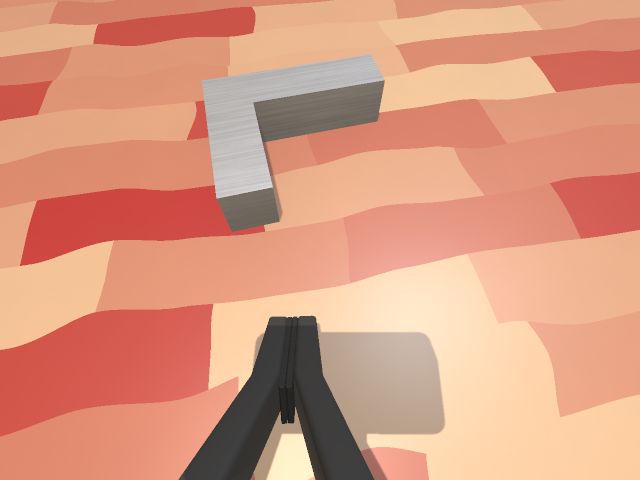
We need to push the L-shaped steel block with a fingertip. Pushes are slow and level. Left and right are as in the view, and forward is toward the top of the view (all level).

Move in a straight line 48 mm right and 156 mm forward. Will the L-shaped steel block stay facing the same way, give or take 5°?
No
